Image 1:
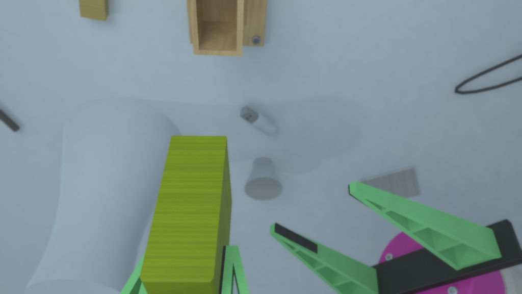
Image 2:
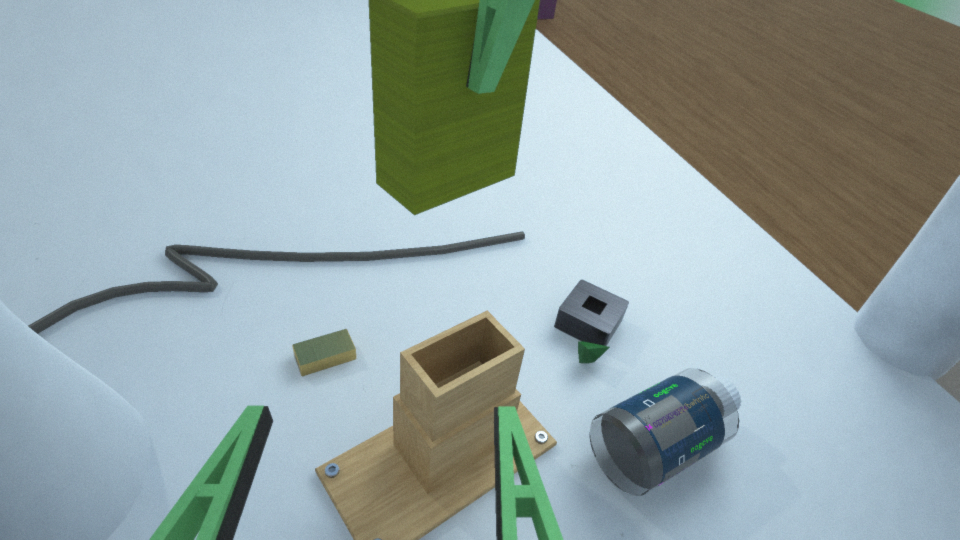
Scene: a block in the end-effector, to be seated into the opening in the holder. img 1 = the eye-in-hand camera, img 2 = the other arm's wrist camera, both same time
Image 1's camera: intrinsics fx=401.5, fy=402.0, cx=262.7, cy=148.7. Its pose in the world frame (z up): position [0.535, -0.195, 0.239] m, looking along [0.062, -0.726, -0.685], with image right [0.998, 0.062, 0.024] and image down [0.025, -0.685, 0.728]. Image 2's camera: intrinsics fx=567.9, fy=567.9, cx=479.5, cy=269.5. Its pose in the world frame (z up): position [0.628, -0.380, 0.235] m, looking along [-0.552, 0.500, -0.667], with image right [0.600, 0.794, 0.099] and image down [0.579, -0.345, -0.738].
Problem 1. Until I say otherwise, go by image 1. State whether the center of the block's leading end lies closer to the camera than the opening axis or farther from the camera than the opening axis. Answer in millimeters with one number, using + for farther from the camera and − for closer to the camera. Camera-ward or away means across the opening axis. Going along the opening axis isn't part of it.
13.2

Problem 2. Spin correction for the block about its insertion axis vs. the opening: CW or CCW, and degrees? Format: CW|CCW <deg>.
CW 3

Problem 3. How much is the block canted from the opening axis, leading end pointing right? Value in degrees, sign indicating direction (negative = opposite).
1

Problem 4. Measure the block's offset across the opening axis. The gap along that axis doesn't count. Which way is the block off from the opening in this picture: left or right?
right

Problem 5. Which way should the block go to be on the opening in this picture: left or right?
left
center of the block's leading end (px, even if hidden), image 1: [204, 169]
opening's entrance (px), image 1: [217, 17]
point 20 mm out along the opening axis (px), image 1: [214, 41]
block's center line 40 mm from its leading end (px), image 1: [189, 280]
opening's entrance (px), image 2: [463, 350]
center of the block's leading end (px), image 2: [447, 181]
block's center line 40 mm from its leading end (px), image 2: [455, 31]
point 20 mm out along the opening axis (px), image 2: [468, 314]
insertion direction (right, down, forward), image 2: [-0.10, 0.74, 0.67]
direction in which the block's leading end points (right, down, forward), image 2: [-0.08, 0.75, 0.65]
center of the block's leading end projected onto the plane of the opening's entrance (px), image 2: [434, 365]
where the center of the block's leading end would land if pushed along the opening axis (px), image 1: [217, 42]

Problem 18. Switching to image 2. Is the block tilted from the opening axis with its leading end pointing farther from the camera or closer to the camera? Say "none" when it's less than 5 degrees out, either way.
none

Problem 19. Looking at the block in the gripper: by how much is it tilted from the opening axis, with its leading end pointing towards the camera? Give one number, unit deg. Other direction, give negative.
1

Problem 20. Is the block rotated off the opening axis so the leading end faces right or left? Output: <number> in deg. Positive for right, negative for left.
1
